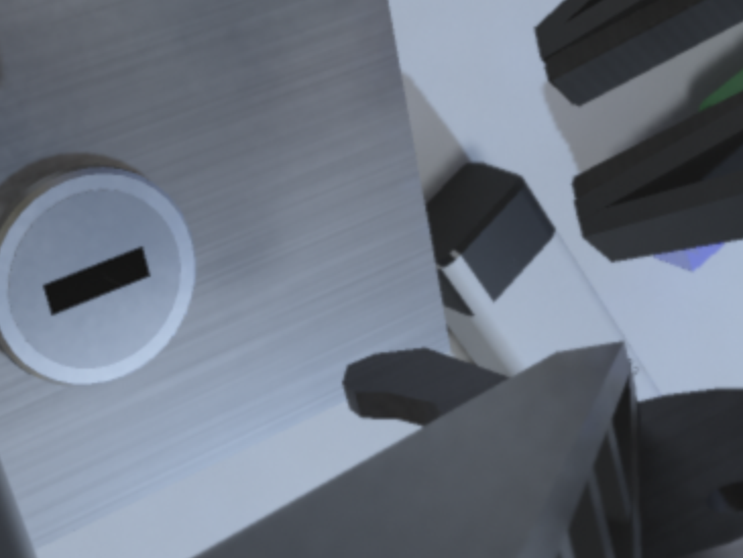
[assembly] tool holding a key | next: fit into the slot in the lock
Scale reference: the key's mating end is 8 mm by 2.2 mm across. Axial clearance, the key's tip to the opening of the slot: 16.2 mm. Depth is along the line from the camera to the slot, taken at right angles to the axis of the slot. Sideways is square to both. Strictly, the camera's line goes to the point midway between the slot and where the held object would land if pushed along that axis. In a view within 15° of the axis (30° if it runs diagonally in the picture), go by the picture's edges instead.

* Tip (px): (364, 372)
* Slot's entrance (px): (97, 280)
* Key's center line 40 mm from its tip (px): (679, 495)
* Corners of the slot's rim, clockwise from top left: (42, 284), (142, 245), (150, 276), (51, 316)
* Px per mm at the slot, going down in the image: 13.2
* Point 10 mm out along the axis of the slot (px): (165, 315)
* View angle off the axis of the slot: 32°
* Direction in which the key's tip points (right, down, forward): [-0.63, -0.21, 0.74]
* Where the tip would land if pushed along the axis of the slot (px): (248, 316)
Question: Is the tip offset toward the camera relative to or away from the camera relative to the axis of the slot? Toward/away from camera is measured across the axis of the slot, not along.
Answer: Away
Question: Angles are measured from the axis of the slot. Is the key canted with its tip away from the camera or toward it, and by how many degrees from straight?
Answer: Tip away from the camera, 9°
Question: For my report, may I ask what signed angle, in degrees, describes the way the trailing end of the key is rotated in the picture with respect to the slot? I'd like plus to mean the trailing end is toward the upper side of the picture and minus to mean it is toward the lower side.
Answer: +2°
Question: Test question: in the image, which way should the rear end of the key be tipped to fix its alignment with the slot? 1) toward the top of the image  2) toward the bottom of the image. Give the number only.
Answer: 2
